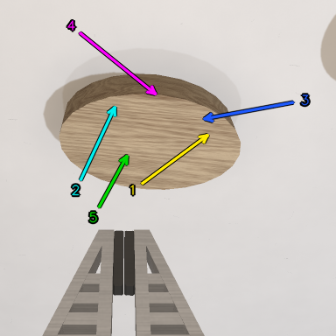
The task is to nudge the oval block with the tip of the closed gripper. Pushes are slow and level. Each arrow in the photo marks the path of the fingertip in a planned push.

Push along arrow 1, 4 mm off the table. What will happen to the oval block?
It slides, and turns counterclockwise by about 30° (seen from above).

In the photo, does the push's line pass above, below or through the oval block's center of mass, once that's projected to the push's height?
Below it

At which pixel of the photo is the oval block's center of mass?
(149, 134)

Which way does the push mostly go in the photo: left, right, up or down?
right
